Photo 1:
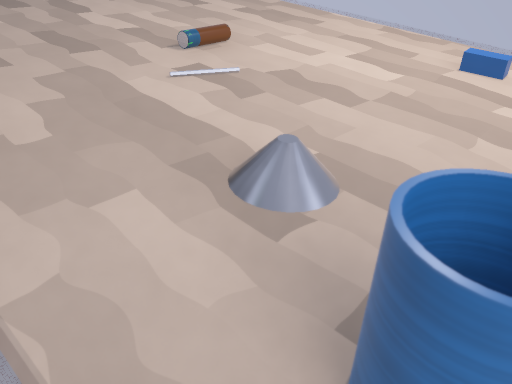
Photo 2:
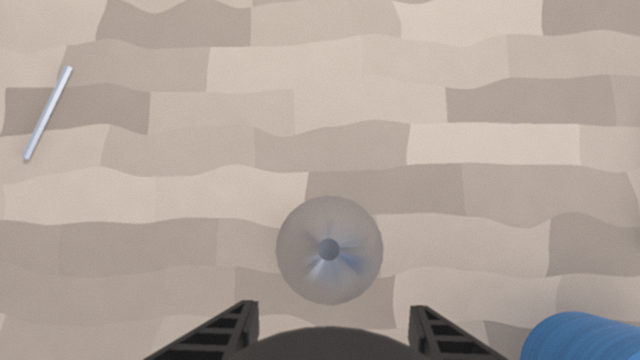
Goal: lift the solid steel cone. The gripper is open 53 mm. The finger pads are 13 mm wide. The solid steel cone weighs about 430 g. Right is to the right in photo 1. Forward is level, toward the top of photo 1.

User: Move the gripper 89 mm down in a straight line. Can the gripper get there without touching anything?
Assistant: Yes
